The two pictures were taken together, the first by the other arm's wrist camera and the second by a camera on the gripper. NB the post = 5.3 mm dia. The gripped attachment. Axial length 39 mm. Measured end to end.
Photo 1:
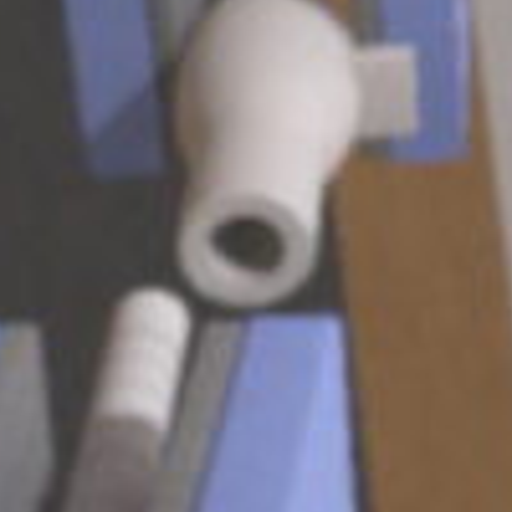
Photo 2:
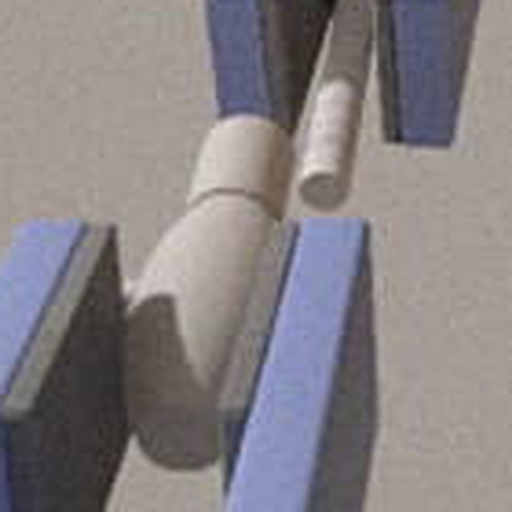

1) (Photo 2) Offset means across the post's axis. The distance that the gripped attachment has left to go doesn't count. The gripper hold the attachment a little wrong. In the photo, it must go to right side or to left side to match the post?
Right side
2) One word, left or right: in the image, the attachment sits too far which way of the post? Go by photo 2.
left
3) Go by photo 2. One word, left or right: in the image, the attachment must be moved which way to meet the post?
right
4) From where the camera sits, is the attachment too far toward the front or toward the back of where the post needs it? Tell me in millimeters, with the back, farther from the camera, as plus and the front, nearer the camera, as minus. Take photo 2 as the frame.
-4 mm
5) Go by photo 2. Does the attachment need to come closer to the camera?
No.
